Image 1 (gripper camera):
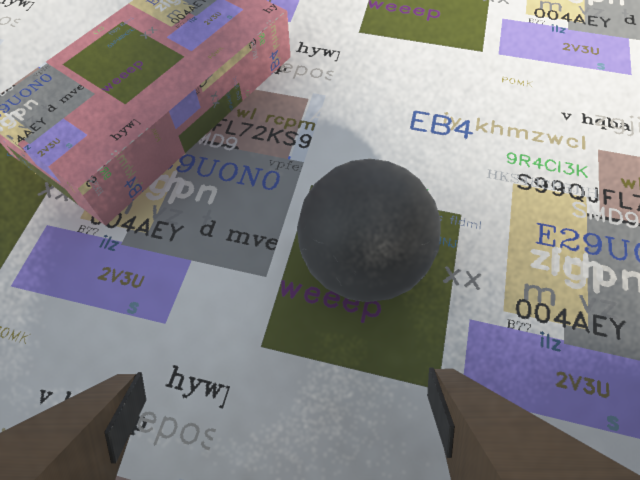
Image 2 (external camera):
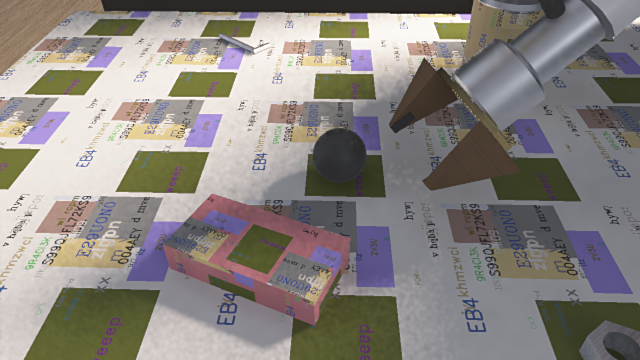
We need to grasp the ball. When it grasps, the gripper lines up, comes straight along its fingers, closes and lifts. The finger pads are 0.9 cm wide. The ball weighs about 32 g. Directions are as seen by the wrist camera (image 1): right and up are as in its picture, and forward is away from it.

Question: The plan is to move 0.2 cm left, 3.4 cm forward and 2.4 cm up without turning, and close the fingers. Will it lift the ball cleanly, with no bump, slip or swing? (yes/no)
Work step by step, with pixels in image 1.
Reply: Open fingertips: [176, 285] and [401, 281]
Their height above the table: 1.4 cm
Way in: a finger hits the ball at [407, 284].
Answer: no

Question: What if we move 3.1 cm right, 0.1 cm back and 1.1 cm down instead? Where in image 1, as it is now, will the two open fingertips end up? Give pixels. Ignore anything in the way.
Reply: [262, 430] and [547, 425]

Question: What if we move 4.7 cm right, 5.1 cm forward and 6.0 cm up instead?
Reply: [322, 180] and [527, 177]
